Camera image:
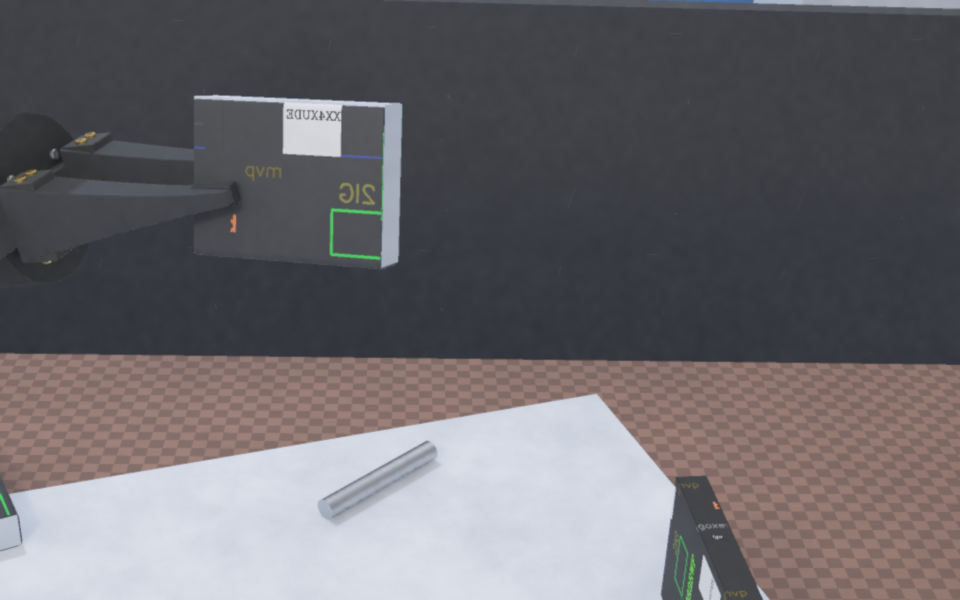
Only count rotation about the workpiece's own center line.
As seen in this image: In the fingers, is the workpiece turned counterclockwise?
No
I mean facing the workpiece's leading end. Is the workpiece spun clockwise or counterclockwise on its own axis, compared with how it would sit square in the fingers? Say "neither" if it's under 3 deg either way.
Clockwise
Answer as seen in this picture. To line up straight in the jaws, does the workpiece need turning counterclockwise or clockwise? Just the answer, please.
Counterclockwise
